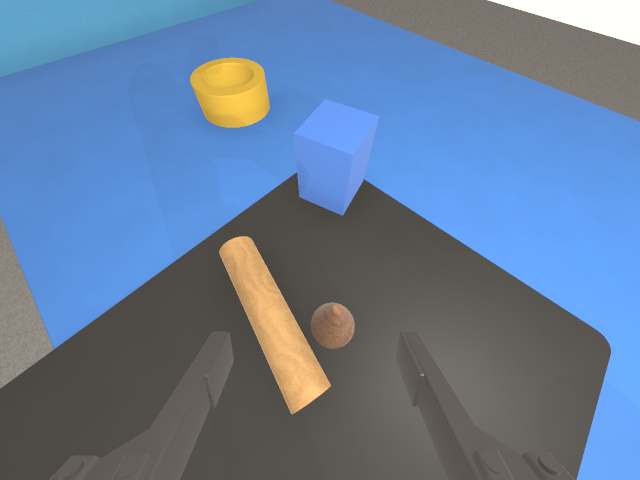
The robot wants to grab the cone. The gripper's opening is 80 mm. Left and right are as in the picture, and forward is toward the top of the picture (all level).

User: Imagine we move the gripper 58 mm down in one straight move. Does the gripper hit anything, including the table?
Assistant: No.

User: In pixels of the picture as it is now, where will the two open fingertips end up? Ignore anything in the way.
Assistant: [257, 355] and [372, 354]
